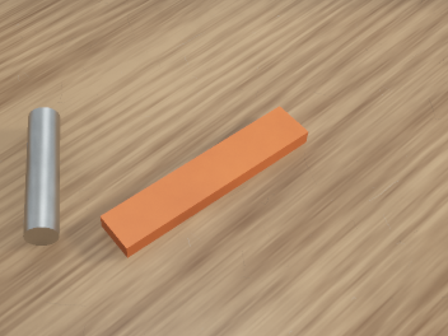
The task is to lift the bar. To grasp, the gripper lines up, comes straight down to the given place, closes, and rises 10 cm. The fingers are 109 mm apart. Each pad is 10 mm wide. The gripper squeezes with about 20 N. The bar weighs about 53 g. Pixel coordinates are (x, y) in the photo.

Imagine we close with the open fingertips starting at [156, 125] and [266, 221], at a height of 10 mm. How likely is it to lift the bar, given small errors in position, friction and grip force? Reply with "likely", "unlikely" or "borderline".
borderline
